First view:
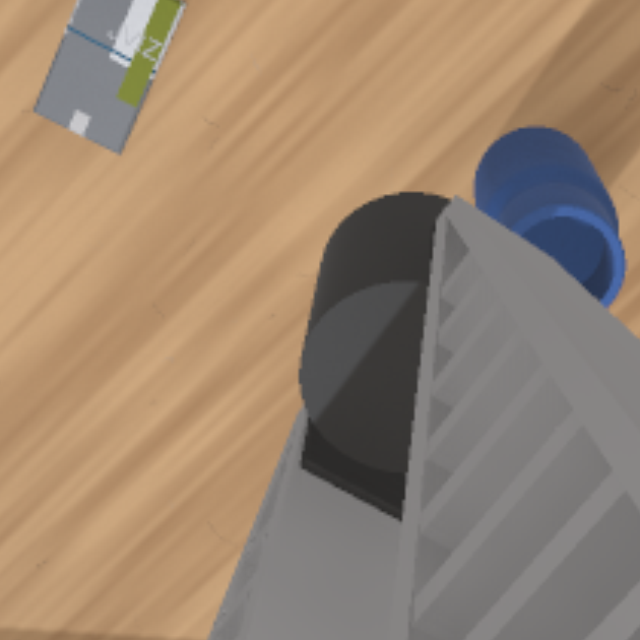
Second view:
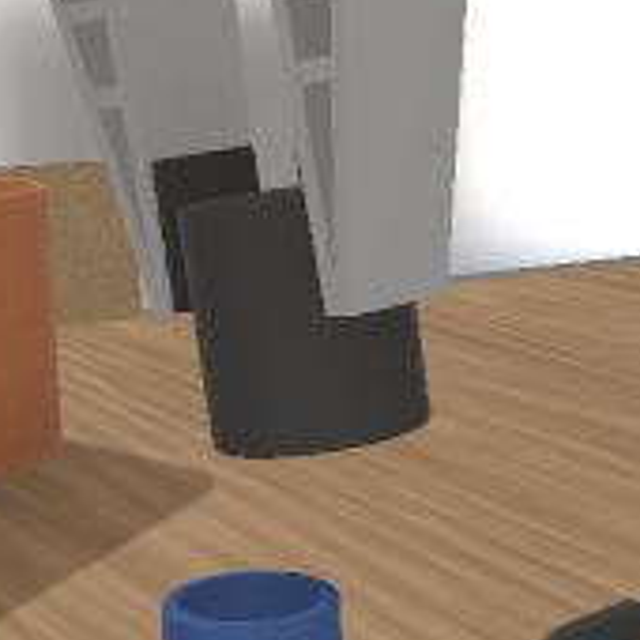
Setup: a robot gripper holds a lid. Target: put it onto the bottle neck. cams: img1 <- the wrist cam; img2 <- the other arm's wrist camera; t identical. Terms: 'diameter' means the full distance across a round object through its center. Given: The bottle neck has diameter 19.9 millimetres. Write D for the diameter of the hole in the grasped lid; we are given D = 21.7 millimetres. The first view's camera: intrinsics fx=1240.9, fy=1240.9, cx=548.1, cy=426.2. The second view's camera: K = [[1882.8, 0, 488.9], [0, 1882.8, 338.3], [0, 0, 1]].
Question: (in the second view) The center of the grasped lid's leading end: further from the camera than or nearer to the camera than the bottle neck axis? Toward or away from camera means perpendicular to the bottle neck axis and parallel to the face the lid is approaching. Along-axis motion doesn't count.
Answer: Further

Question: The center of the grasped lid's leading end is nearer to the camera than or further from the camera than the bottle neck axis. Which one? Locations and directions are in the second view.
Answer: Further

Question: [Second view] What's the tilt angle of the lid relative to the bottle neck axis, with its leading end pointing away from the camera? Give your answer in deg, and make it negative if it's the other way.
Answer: -3

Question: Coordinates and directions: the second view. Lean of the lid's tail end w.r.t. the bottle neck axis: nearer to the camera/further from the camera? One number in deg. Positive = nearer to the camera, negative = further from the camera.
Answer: -3

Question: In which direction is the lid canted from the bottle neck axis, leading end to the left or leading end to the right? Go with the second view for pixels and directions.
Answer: Right

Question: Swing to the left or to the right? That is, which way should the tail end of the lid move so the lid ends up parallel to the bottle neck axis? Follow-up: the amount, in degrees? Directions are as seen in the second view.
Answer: Right, 7 degrees

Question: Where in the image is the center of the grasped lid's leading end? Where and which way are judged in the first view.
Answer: [415, 280]

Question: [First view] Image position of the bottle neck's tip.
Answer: [562, 268]

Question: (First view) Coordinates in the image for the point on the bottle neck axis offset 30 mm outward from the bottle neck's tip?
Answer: [584, 335]

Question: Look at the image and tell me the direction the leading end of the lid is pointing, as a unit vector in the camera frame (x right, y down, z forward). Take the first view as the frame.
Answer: [-0.07, -0.52, 0.85]

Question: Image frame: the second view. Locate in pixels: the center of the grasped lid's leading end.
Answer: [322, 432]

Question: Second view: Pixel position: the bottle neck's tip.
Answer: [251, 596]

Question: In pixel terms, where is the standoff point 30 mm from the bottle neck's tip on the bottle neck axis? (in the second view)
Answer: [242, 332]

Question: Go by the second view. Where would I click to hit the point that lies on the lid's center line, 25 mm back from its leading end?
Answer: [293, 228]

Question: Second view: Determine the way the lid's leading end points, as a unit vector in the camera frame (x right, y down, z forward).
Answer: [0.13, 0.98, 0.15]

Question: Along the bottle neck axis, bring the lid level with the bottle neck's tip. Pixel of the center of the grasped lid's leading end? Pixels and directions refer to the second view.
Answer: [325, 540]

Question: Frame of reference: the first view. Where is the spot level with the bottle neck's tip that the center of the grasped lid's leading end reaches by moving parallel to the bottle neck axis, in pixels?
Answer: [415, 253]

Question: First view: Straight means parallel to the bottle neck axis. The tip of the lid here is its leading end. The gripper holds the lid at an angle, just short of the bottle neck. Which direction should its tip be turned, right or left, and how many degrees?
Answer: Left, 2 degrees

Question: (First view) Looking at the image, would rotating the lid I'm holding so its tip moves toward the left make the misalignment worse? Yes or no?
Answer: No
